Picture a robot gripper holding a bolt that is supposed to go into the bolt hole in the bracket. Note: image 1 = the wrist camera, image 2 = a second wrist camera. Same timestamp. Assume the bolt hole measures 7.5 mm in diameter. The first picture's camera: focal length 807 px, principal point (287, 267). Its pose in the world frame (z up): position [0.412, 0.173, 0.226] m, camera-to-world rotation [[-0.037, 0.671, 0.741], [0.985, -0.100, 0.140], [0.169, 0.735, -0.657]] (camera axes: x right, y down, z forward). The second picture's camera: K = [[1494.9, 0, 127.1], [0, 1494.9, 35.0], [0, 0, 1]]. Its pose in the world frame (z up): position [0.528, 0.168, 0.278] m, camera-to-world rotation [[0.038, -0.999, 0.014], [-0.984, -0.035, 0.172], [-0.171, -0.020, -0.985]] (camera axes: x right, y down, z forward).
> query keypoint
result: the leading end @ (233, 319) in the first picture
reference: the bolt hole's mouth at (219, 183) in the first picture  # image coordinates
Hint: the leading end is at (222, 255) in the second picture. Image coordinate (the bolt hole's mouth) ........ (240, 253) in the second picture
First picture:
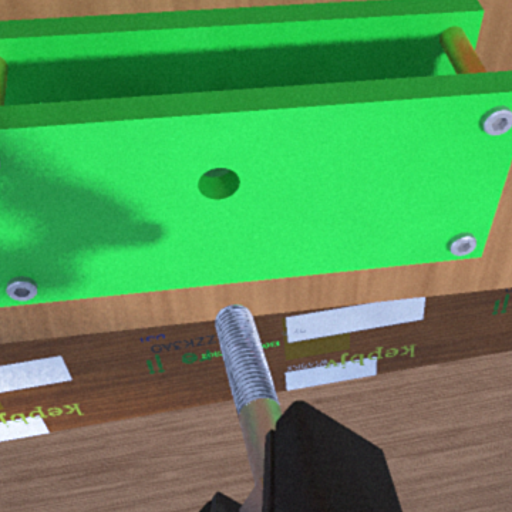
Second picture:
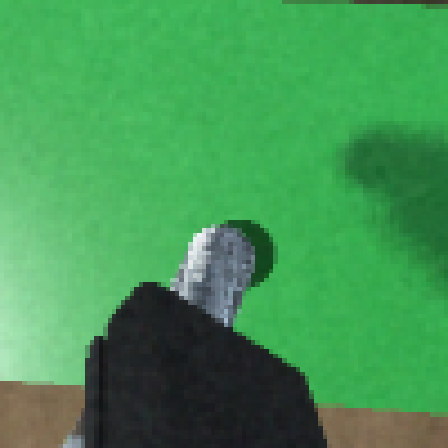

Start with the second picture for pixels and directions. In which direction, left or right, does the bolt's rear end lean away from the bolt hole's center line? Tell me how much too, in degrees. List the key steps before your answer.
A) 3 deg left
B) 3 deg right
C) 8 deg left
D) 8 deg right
Leading end at (222, 255)
10 mm back along its center line: (202, 301)
If it were straight, that would be at (208, 270)
The difference has a component of 6.7 px left
At about 12.22 px/mm, that's 6.7 / 12.22 = 0.5 mm
Its rear end leans asin(0.5 / 10) = 3° that way, so its leading end points right
Answer: A
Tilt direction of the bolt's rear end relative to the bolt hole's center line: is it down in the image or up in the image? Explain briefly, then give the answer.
Leading end at (222, 255)
10 mm back along its center line: (202, 301)
If it were straight, that would be at (208, 270)
The difference has a component of 31.9 px down in the image
At about 12.33 px/mm, that's 31.9 / 12.33 = 2.6 mm
Its rear end leans asin(2.6 / 10) = 15° that way, so its leading end points up in the image
Answer: Down
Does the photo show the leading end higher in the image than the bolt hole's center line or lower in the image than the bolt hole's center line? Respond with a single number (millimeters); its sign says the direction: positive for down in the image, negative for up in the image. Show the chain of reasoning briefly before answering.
Leading end at (222, 255), bolt hole at (240, 253)
Gap along the axis ≈ 27.8 mm
Pushed straight in, it lands at (250, 222)
Its miss has a component of 31.5 px up in the image
Scale that way ≈ 9.44 px/mm
Offset = 31.5 / 9.44 = 3.3 mm
Answer: -3.3
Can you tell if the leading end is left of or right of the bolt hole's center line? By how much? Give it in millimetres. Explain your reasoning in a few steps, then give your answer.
Leading end at (222, 255), bolt hole at (240, 253)
Gap along the axis ≈ 27.8 mm
Pushed straight in, it lands at (250, 222)
Its miss has a component of 10.5 px right
Scale that way ≈ 9.4 px/mm
Offset = 10.5 / 9.4 = 1.1 mm
Answer: Right, 1.1 mm
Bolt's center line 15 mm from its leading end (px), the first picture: (250, 380)
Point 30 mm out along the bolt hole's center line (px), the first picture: (241, 315)
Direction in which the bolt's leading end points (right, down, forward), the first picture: [-0.22, -0.53, 0.82]
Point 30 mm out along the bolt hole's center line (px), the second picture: (206, 296)
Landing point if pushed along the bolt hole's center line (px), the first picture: (214, 198)
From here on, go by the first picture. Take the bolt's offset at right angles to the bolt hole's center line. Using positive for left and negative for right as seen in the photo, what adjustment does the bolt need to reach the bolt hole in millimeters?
-1.3 mm
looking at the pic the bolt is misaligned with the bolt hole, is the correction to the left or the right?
to the right
